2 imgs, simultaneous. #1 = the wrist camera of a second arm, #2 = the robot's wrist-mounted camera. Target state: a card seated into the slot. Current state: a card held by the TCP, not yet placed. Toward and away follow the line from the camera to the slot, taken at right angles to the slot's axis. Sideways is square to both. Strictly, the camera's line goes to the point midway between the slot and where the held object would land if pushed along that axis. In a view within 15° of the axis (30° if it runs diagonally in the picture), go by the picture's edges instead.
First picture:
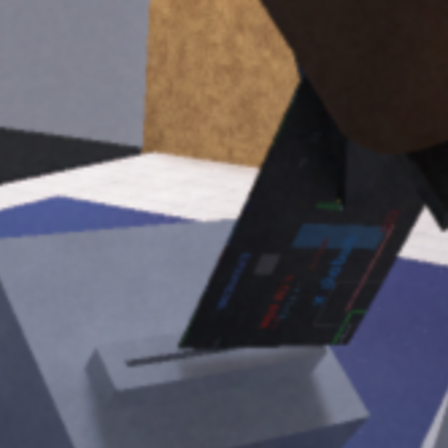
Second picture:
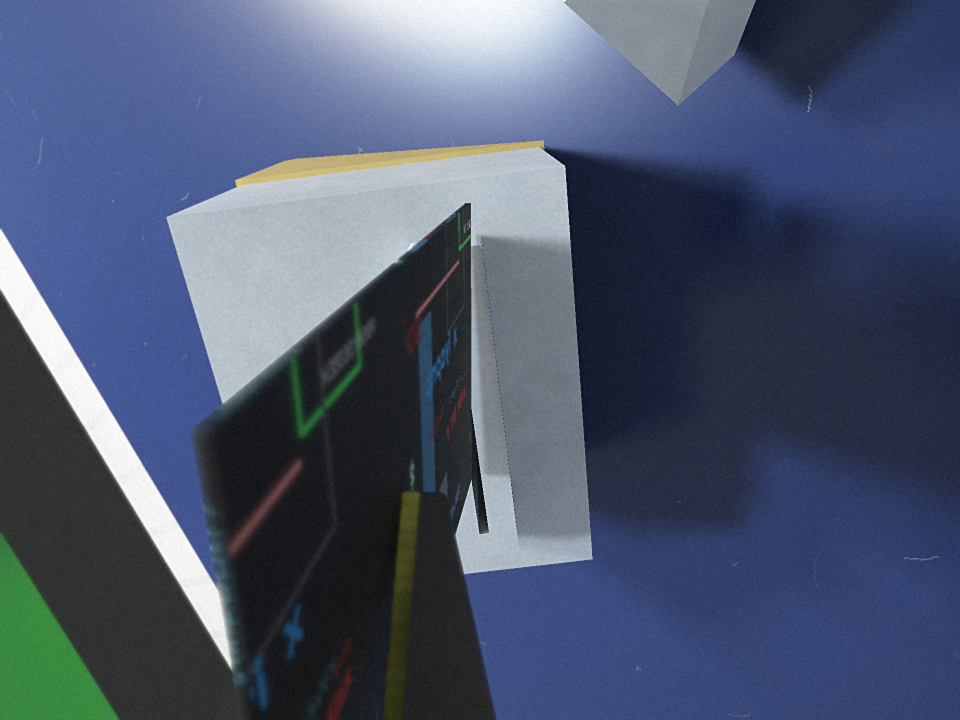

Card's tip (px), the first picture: (266, 347)
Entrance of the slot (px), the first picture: (218, 349)
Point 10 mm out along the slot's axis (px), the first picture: (234, 325)
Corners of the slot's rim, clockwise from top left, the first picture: (125, 360), (297, 333), (301, 339), (129, 367)
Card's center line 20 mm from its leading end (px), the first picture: (296, 289)
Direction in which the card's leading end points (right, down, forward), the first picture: [-0.27, 0.78, 0.56]
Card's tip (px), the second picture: (469, 351)
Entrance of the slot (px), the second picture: (467, 417)
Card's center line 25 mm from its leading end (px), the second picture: (443, 408)
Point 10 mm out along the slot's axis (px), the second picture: (467, 443)
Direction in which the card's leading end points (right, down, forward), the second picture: [0.14, -0.35, 0.92]
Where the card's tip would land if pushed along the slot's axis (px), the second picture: (469, 349)
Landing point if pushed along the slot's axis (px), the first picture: (265, 348)
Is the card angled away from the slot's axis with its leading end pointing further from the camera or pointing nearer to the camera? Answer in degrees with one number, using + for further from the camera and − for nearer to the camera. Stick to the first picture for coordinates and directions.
-7.3
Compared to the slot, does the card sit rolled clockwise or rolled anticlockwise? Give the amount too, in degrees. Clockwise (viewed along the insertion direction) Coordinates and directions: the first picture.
6.9 degrees clockwise
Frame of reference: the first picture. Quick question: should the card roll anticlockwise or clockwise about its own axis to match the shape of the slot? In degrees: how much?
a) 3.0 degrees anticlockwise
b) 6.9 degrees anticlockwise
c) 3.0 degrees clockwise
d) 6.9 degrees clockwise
b
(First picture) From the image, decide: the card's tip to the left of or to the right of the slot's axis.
Right
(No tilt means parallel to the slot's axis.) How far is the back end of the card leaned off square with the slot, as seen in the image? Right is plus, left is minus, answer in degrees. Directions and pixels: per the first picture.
-6.2°
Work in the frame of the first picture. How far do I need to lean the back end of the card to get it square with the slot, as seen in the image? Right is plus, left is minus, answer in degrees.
6.2°
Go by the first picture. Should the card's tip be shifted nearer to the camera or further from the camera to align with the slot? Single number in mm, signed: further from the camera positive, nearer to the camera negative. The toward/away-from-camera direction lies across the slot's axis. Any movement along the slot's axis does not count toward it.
-10
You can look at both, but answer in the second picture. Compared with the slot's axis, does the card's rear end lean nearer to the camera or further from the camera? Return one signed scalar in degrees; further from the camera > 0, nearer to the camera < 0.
-1.3
